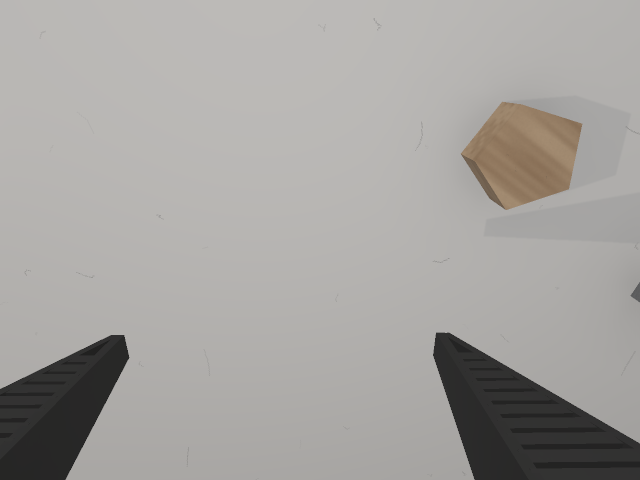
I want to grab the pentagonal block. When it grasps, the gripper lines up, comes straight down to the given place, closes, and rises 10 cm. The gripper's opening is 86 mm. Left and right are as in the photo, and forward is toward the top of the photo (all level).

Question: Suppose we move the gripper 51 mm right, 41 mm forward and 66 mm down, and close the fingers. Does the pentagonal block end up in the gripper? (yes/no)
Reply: no

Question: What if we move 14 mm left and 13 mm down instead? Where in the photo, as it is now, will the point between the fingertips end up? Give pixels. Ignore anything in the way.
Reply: (240, 319)

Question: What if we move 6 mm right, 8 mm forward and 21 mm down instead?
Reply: (305, 284)

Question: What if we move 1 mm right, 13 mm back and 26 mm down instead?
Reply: (290, 329)

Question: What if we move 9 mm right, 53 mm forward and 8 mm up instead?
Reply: (311, 161)

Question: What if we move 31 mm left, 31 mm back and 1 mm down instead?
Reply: (184, 428)

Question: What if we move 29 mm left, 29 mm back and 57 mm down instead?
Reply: (228, 318)
